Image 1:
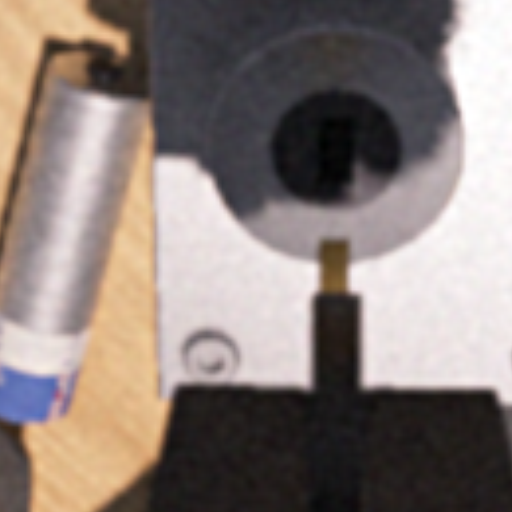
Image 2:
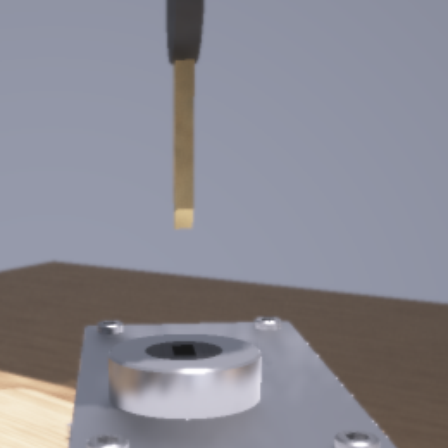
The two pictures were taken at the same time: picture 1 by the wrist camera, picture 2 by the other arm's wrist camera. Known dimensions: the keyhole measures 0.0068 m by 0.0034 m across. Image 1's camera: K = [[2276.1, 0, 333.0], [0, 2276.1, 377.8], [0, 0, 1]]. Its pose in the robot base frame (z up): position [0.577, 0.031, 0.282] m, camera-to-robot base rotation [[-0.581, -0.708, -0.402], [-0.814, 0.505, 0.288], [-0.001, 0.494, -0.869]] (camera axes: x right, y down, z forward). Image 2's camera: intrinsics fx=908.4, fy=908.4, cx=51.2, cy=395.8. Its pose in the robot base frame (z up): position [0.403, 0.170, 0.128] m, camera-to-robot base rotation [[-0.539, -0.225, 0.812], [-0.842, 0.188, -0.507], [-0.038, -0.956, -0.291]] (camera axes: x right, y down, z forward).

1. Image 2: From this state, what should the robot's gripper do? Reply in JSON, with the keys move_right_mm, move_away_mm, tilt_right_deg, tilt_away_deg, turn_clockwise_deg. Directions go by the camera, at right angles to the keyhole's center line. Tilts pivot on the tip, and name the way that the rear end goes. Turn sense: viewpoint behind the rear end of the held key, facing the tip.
{"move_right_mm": 0.2, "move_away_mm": 0.3, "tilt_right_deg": 0, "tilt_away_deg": 0, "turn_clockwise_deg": 0}
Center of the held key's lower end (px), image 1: [333, 248]
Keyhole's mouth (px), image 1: [336, 151]
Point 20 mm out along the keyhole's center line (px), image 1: [336, 249]
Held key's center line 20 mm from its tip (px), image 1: [333, 365]
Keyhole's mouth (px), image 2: [183, 350]
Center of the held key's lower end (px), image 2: [182, 227]
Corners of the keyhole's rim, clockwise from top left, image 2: [171, 345], [192, 345], [196, 355], [174, 356]
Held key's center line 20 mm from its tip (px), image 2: [183, 87]
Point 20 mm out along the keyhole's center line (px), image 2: [184, 221]
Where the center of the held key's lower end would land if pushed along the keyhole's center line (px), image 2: [182, 351]
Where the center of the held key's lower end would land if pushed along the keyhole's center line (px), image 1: [333, 154]
